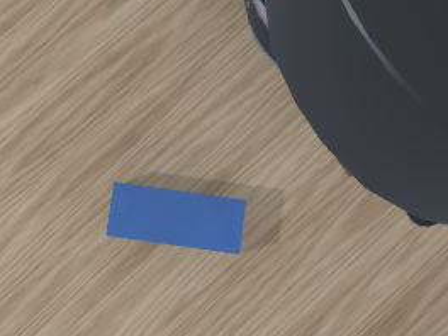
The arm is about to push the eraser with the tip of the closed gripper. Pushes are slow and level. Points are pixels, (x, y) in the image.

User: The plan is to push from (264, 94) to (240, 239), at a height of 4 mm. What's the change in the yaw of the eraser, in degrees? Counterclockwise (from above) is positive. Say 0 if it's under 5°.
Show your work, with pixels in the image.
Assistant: In the image, it goes mostly down.
The center of mass is at (176, 218).
The push's line passes right of the center of mass.
Pushing down, right of the center of mass, turns it clockwise.
Answer: -28
